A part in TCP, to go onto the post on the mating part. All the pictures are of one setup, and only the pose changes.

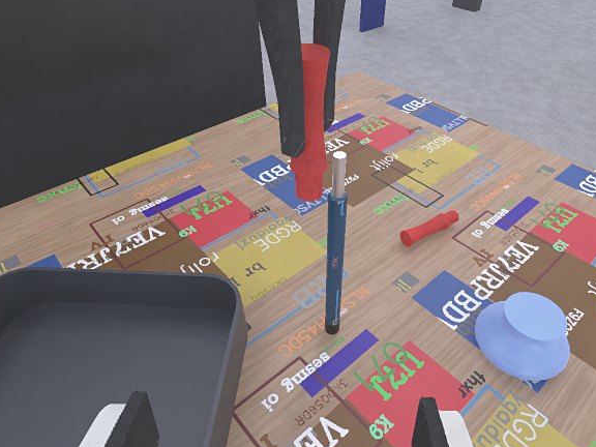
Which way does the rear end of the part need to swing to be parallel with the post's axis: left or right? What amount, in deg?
0 degrees
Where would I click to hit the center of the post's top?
[339, 154]

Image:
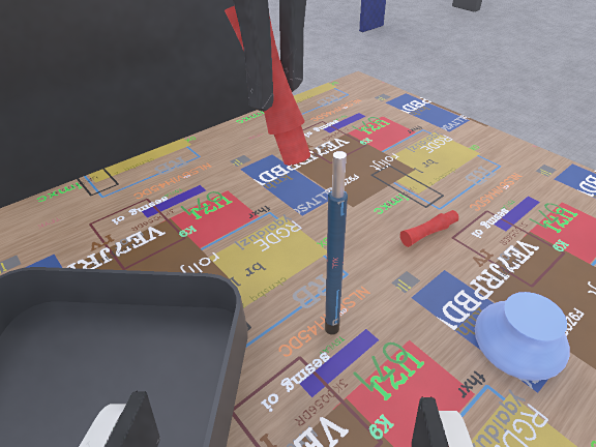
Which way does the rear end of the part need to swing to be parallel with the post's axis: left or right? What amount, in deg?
17 degrees right
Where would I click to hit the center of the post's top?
[339, 154]

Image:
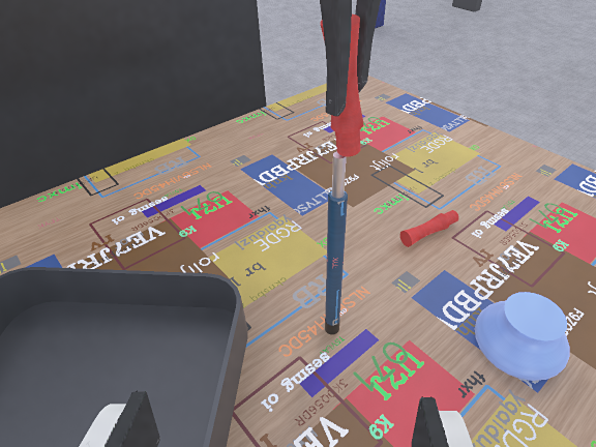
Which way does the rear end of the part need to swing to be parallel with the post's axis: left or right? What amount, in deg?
6 degrees right
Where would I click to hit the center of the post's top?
[339, 154]

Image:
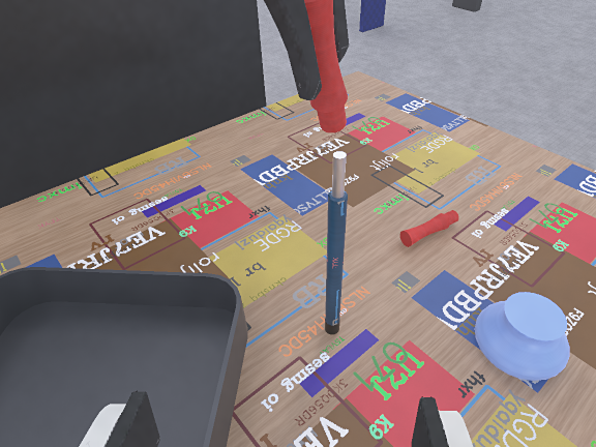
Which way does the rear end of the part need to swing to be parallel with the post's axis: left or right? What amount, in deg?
8 degrees right
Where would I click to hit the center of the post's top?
[339, 154]

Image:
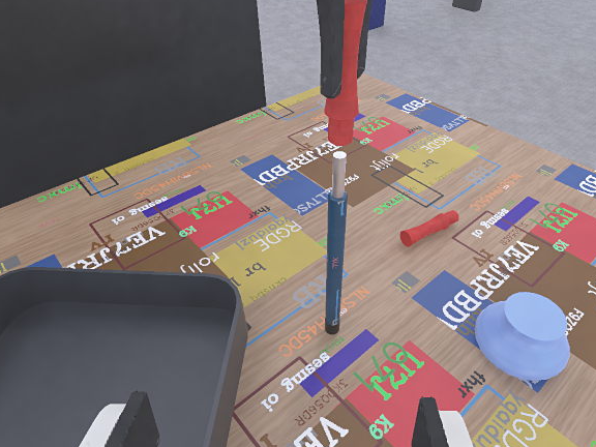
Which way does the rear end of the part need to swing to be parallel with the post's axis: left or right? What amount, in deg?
0 degrees
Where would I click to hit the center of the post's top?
[339, 154]

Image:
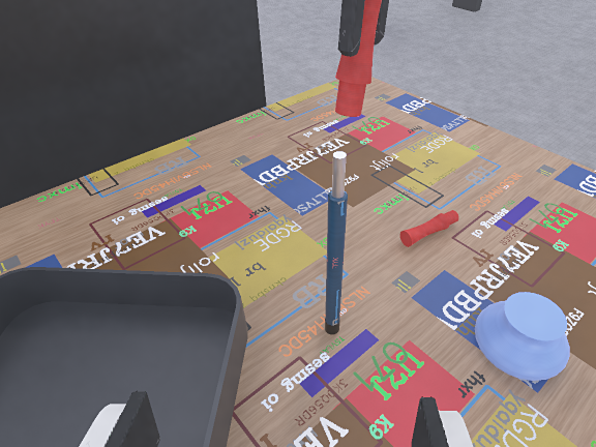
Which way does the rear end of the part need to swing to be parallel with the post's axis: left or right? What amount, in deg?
6 degrees left
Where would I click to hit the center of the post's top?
[339, 154]

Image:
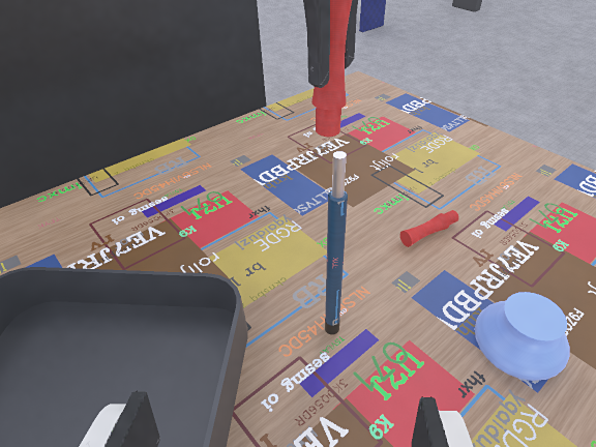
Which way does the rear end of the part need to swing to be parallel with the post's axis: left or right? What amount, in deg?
1 degree left
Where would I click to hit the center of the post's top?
[339, 154]

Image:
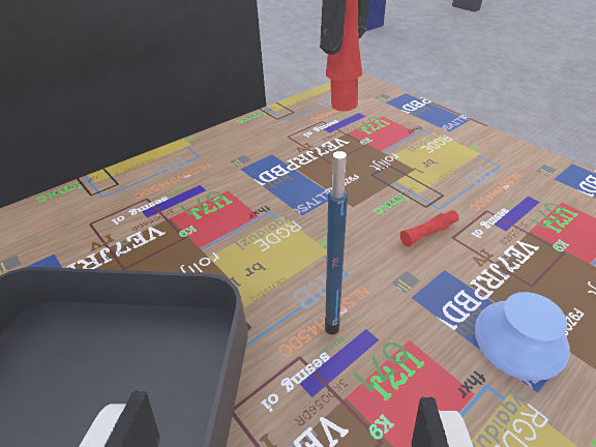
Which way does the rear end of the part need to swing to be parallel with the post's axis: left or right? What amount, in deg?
4 degrees right
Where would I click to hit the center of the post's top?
[339, 154]
